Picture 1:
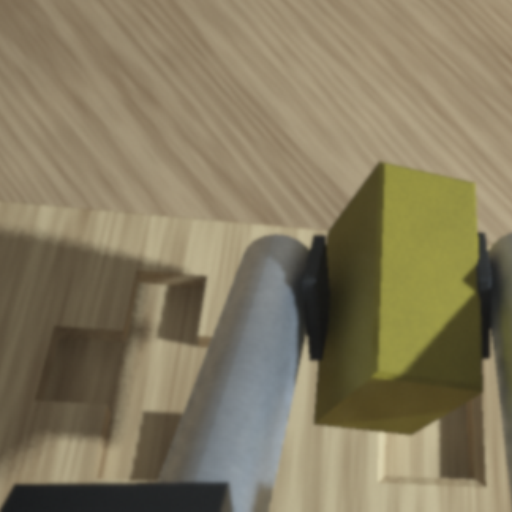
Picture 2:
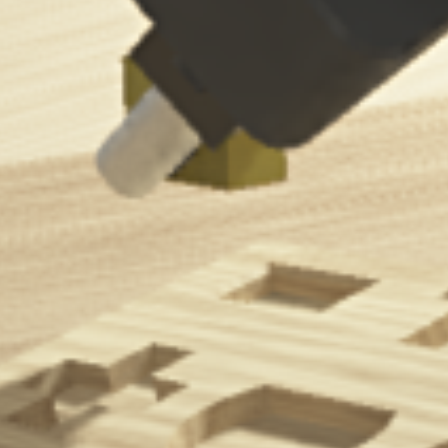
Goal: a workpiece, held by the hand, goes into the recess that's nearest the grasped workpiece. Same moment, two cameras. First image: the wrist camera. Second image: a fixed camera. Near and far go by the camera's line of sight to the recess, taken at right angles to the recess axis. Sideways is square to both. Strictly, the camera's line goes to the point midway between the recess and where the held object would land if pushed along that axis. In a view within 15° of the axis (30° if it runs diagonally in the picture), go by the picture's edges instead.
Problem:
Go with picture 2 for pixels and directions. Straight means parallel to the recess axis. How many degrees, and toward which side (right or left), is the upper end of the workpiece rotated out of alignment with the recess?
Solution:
10° to the right
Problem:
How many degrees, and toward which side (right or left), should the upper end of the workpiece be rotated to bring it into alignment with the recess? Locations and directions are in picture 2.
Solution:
10° to the left
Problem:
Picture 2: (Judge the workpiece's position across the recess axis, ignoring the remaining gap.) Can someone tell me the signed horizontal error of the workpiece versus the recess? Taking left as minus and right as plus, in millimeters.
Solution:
-14.7 mm
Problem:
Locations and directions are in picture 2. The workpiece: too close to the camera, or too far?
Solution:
Too close
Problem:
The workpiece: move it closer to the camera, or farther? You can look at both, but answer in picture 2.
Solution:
Farther
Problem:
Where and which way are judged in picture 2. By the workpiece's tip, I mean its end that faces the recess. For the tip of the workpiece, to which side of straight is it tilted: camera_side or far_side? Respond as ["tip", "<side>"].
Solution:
["tip", "camera_side"]
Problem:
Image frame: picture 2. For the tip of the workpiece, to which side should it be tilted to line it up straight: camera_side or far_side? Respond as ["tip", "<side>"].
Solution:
["tip", "far_side"]
